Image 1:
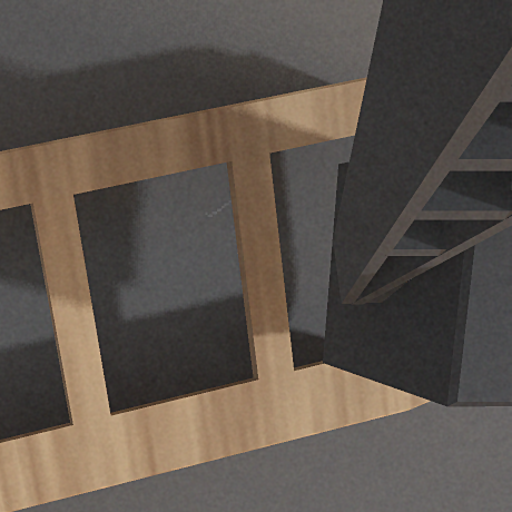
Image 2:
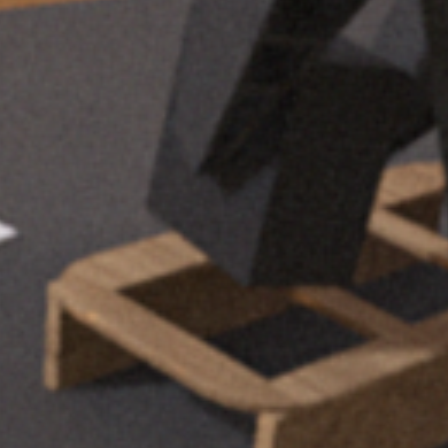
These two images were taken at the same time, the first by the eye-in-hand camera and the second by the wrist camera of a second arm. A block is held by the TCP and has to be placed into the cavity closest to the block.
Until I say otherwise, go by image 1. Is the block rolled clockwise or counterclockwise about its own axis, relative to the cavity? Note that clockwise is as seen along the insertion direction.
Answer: Clockwise
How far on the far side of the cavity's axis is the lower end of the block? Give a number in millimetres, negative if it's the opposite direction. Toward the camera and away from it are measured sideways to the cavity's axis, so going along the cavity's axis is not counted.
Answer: 0
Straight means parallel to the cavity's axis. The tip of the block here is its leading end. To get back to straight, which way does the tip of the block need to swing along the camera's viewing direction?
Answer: Toward the camera
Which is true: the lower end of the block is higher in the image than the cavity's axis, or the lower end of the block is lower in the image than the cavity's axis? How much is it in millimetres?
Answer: Lower, 2 mm
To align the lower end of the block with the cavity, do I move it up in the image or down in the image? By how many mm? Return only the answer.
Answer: Up, 2 mm
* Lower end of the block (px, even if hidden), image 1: (394, 265)
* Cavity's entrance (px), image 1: (355, 248)
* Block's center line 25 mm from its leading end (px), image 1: (498, 271)
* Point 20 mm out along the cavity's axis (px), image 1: (443, 251)
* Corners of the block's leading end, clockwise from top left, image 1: (340, 169), (466, 168), (445, 357), (325, 357)
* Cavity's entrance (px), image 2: (246, 312)
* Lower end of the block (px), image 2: (245, 248)
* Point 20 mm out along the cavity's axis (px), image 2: (259, 195)
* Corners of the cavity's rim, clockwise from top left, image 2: (111, 290), (228, 253), (384, 336), (268, 382)
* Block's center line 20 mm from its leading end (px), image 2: (276, 127)
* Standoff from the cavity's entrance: 10 mm
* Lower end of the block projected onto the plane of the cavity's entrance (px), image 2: (239, 306)
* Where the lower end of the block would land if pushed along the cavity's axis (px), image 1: (353, 262)
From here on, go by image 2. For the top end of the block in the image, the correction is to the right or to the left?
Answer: left
